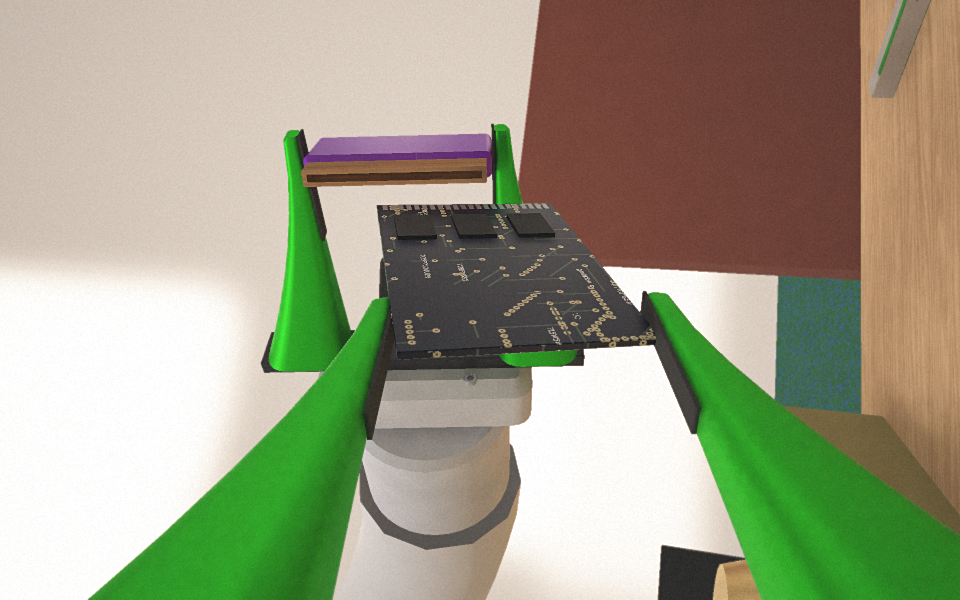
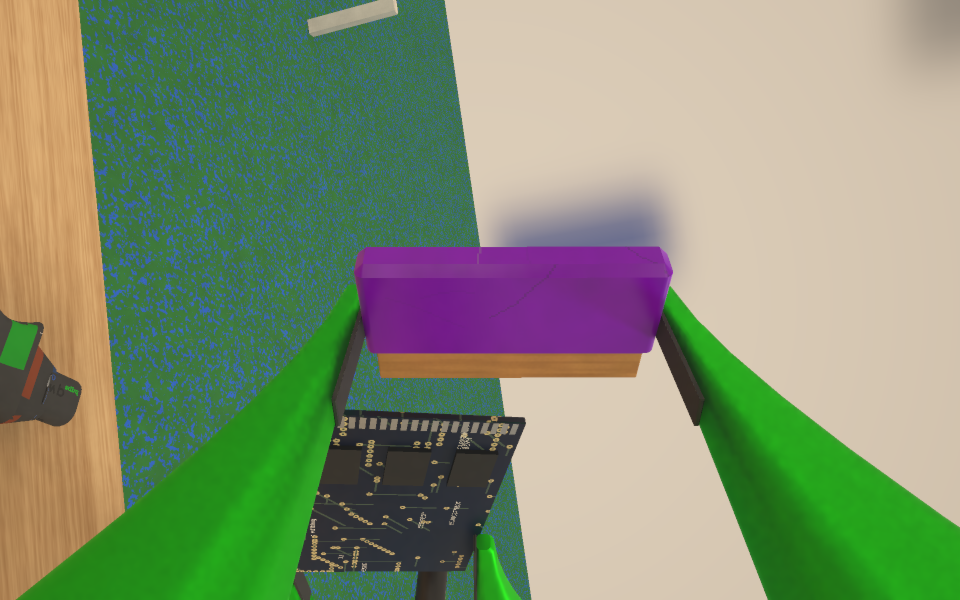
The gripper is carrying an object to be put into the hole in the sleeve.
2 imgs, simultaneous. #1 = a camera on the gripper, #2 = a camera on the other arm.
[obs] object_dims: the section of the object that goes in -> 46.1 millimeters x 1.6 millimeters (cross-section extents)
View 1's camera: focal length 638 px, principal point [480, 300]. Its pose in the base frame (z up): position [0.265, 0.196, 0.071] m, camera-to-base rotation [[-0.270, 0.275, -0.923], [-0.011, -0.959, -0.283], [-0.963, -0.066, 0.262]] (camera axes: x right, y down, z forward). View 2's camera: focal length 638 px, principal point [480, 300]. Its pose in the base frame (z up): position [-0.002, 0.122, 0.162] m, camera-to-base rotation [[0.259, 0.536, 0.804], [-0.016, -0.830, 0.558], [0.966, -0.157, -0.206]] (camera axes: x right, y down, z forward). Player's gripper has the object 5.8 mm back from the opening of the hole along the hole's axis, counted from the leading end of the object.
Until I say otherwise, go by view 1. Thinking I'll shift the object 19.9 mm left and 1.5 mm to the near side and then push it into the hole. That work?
Not yet. Tilt the object's tail end 11° left and 3° to the far side, pivoting on its leading end. Roll it 5° counterclockwise, as seen from its tail end. Then make that move, and push it straight in.

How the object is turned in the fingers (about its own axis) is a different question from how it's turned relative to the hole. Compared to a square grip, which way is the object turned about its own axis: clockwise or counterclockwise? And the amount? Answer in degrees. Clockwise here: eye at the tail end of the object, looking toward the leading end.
Clockwise, 5°
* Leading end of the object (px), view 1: [465, 206]
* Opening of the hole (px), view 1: [394, 176]
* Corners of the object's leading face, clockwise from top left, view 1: [378, 204], [548, 203], [548, 208], [378, 210]
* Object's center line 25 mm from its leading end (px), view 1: [484, 244]
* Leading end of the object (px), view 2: [410, 415]
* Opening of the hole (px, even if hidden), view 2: [508, 368]
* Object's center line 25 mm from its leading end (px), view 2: [396, 482]
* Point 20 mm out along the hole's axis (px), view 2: [505, 429]
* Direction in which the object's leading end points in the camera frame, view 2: [0.19, -0.71, -0.67]
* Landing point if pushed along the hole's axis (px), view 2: [408, 396]
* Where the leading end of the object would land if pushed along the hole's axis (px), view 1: [466, 198]

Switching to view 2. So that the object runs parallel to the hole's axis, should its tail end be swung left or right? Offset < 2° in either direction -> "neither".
Right

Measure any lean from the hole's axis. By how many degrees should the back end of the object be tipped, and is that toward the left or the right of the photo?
11°, toward the right.

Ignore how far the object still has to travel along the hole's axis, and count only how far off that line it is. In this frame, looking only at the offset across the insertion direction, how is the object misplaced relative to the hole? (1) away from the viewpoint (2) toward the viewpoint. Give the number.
2

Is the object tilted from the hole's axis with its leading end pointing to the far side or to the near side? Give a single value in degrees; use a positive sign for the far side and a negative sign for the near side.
-1

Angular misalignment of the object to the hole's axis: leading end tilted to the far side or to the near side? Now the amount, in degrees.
Near side, 1°
